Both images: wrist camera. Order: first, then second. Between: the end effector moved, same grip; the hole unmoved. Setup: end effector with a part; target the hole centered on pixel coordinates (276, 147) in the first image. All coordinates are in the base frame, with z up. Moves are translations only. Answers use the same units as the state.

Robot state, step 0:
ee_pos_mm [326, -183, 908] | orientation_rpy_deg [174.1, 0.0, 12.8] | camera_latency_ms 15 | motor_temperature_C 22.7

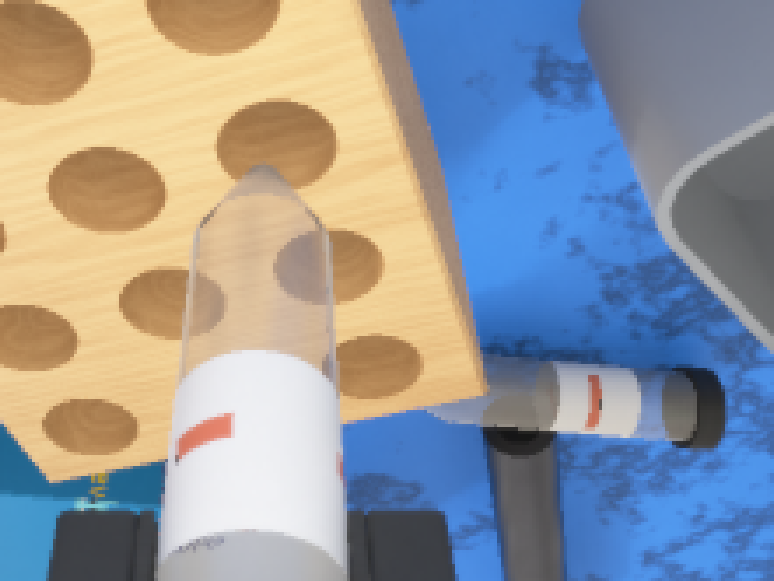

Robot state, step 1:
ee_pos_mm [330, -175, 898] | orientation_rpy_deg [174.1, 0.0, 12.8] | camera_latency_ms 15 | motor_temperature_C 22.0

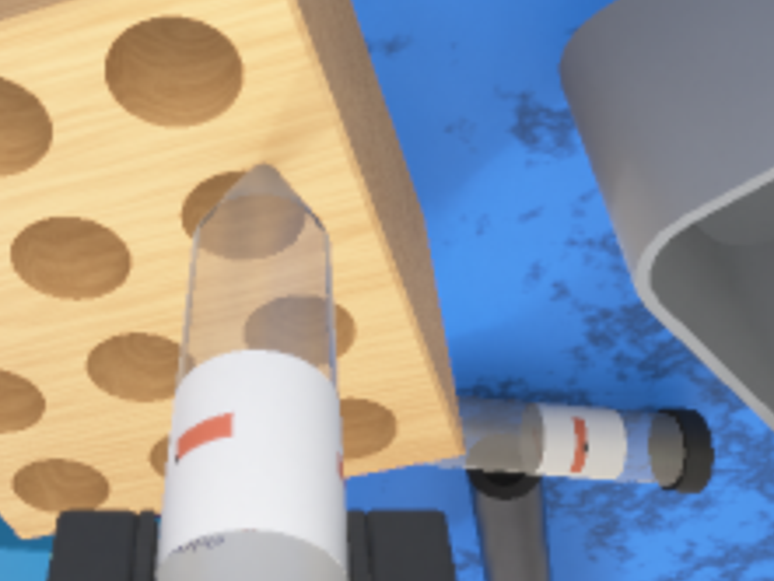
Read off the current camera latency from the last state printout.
15 ms
